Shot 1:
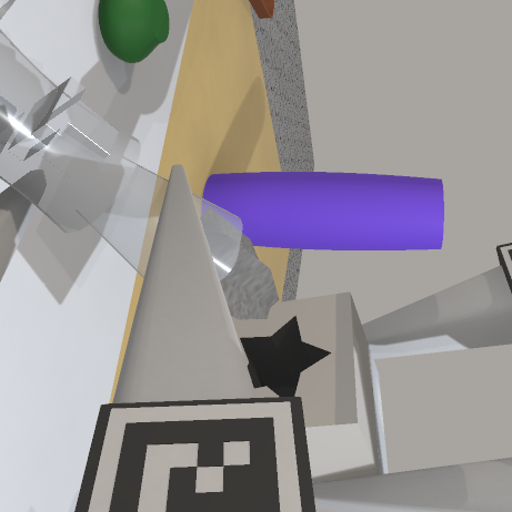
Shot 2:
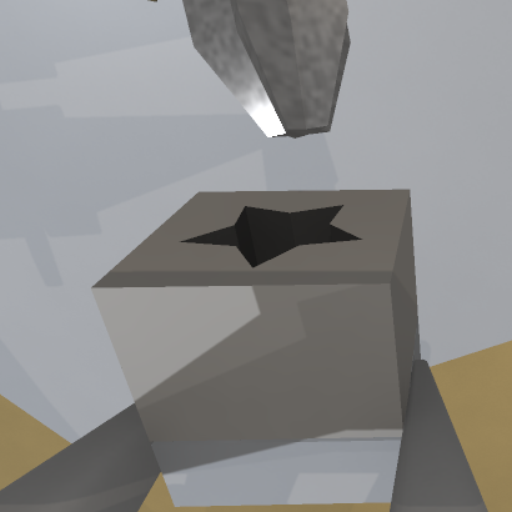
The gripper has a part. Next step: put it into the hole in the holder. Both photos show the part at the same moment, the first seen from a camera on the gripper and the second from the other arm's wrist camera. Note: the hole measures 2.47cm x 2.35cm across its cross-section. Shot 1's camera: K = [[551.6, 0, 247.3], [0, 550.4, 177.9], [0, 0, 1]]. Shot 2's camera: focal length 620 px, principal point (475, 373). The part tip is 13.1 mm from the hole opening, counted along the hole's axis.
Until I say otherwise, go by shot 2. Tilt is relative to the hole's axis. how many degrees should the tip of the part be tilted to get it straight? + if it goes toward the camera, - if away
-21°
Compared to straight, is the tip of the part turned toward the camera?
Yes
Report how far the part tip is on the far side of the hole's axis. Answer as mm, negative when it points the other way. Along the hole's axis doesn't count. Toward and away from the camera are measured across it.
-2
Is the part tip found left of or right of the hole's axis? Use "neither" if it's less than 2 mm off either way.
Right
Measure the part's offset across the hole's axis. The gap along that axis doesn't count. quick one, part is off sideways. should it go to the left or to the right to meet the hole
to the left
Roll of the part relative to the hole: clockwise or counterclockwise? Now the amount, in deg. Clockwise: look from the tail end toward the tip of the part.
Clockwise, 8°
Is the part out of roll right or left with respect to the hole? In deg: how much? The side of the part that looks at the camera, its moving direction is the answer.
Left, 8°
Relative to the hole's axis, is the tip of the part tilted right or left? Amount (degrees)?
Right, 3°
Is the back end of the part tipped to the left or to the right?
left
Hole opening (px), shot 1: (277, 359)
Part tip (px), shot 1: (264, 304)
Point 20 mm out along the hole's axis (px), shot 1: (249, 303)
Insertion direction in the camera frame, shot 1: [0.33, 0.77, 0.54]
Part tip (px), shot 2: (301, 132)
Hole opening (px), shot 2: (278, 230)
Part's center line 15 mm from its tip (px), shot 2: (274, 3)
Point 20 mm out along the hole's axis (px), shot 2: (248, 73)
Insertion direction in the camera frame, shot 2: [0.00, 0.83, 0.55]
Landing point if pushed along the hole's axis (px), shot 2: (317, 231)
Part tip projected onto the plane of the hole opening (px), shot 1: (281, 339)
